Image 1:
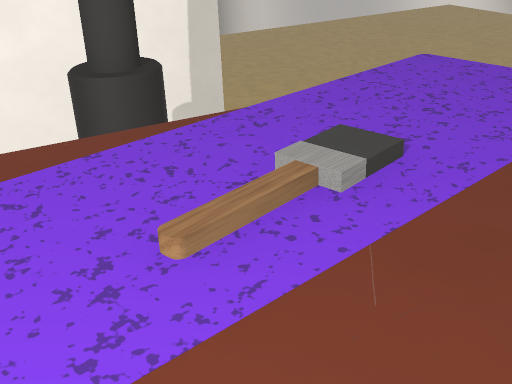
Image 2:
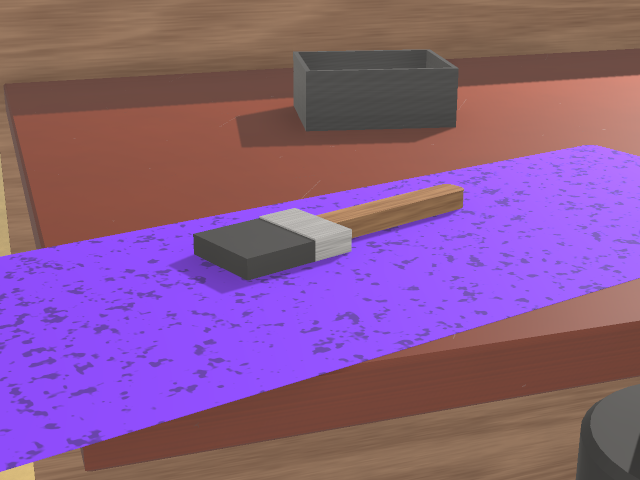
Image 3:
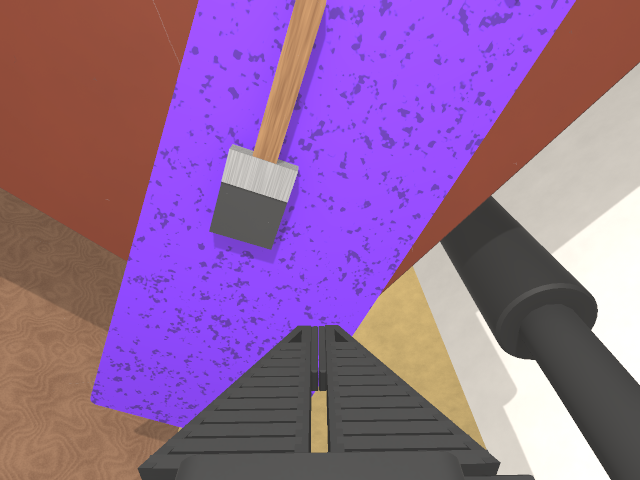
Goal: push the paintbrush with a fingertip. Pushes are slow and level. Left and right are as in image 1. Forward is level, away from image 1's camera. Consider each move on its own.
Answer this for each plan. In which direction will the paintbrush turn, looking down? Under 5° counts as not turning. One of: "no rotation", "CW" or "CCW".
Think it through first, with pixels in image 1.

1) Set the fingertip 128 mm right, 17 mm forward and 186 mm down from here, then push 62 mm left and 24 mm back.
Center of mass: (307, 171)
Path: (445, 146) to (357, 163)
Looking along the push, its line passes 1 mm left of the center of mass.
The fingertip meets that side 63° from head-on, so it slides along it, and the force ends up right of the center of mass.
That turns it counterclockwise.
Answer: CCW

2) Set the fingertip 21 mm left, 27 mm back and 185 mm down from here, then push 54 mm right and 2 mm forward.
Center of mass: (307, 171)
Path: (216, 180) to (306, 175)
Looking along the push, its line passes 7 mm right of the center of mass.
Pushing on the right turns it counterclockwise.
Answer: CCW
